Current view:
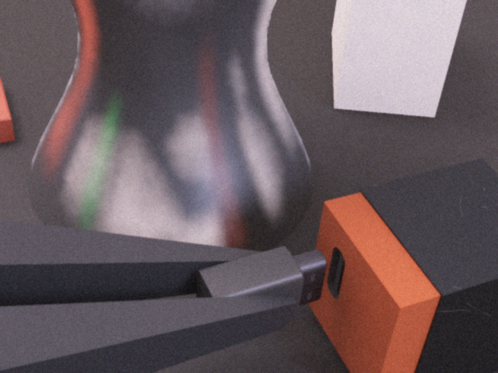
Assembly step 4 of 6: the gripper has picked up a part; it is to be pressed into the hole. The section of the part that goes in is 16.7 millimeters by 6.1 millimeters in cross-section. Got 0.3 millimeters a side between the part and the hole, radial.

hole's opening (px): (335,273)
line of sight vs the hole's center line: 66.0°
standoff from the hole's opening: 5.4 mm
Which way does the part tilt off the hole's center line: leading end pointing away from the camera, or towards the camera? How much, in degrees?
away, 0.4°
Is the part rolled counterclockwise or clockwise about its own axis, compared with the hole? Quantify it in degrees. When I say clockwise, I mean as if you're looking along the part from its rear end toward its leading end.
clockwise, 0.5°
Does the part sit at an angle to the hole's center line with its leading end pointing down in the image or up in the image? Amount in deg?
up, 0.6°
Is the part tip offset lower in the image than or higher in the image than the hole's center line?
higher
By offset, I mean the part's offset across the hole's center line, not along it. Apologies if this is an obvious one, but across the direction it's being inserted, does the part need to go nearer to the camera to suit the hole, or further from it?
further
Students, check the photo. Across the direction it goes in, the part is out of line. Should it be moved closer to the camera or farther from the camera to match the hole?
Farther
